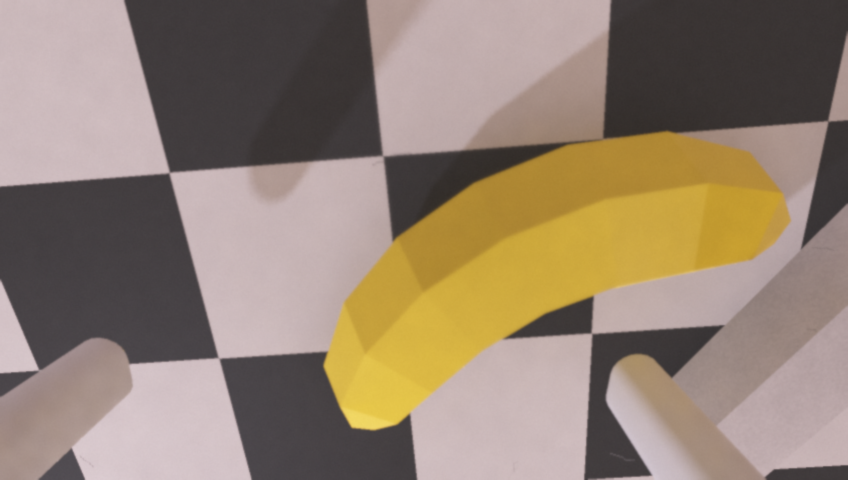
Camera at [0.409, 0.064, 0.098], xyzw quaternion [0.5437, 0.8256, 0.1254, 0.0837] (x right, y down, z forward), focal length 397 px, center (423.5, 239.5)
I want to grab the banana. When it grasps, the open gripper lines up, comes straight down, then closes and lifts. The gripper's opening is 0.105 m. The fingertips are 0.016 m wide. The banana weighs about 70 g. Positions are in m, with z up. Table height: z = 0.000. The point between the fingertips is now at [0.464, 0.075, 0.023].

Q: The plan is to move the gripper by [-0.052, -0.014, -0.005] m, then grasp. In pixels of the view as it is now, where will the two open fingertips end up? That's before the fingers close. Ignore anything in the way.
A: [131, 117] and [674, 136]

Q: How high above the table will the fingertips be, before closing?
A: 0.019 m

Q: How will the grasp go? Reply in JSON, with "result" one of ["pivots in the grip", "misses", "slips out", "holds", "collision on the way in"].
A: {"result": "collision on the way in"}
